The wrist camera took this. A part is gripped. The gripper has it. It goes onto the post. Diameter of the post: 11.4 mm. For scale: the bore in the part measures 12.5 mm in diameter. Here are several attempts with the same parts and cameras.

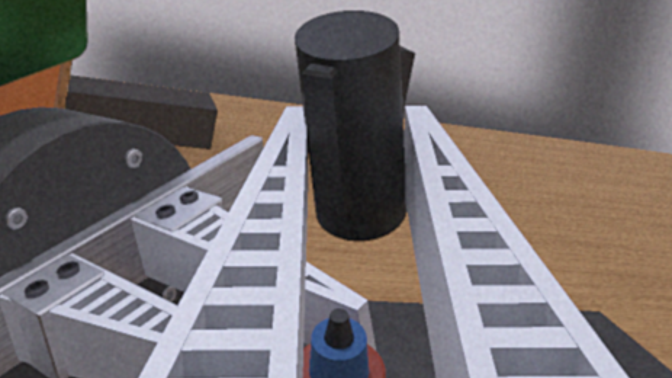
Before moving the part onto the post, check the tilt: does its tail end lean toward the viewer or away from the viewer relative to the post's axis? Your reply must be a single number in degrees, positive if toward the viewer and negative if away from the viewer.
5.0
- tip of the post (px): (339, 315)

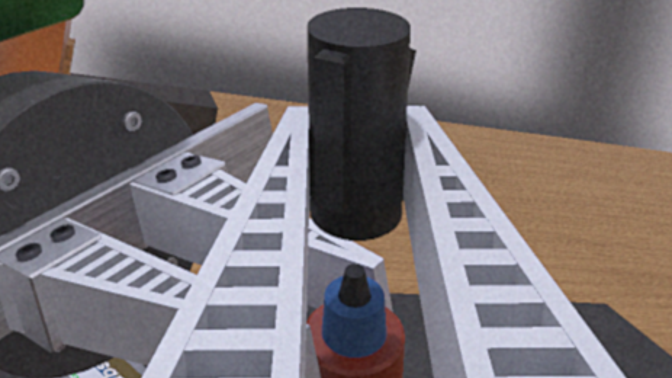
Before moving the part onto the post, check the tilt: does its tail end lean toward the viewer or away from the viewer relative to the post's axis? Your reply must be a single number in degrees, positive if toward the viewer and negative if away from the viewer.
0.0
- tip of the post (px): (354, 270)

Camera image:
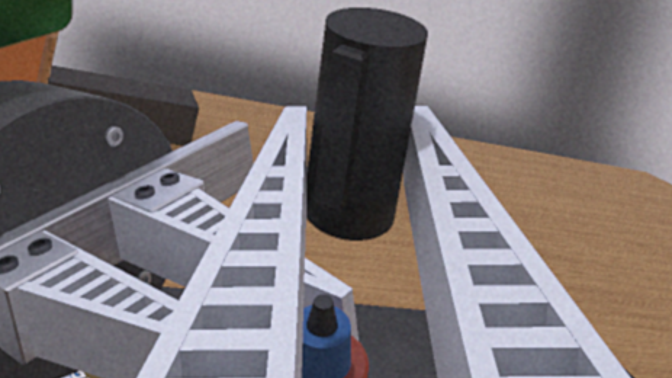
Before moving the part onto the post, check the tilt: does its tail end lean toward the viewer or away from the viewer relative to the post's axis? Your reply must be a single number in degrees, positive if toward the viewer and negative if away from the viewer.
-0.6
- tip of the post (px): (323, 301)

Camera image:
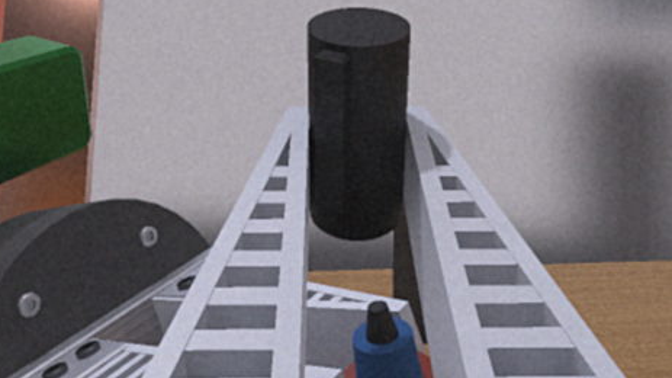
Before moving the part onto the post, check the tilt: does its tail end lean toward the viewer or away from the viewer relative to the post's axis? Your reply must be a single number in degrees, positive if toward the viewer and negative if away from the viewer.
13.2
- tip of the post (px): (377, 305)
